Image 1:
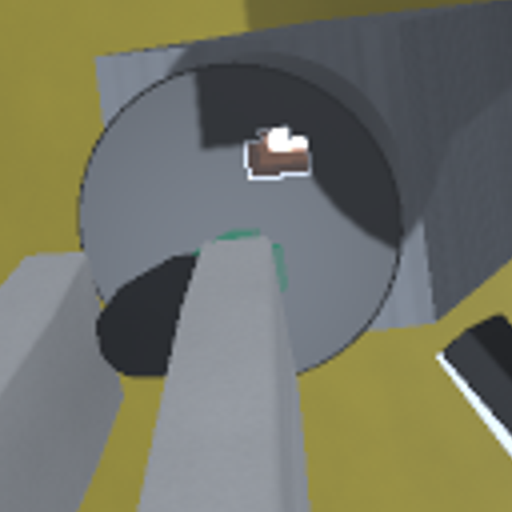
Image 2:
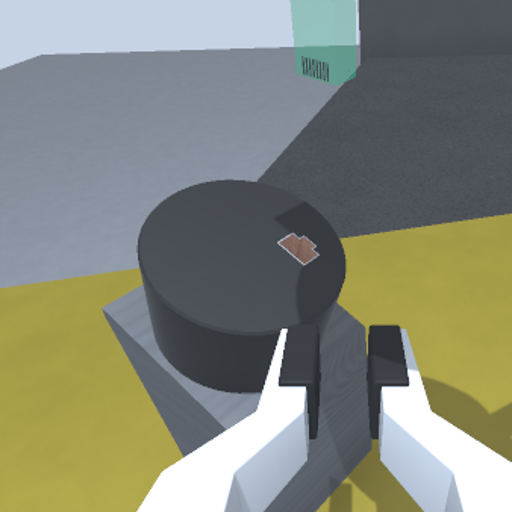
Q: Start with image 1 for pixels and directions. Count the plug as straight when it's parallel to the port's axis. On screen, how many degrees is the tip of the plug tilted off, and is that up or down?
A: 4°, up

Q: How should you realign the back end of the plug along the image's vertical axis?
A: Tilt it up

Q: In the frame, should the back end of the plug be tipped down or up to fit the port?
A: up

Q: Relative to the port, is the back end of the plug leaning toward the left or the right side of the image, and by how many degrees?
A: Toward the left side, 17 degrees

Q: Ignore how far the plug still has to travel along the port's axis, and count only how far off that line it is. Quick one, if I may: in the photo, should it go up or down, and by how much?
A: Up, 6.8 mm

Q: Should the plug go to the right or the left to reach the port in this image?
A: The left

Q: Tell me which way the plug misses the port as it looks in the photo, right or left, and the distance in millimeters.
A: Right, 3.6 millimeters
